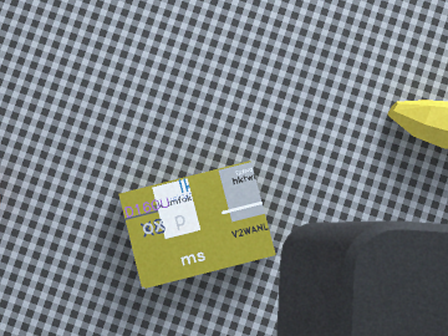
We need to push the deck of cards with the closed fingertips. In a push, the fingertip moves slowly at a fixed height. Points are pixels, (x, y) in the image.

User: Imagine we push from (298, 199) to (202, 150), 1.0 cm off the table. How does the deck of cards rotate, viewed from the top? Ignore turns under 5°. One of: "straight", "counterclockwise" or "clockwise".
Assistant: counterclockwise
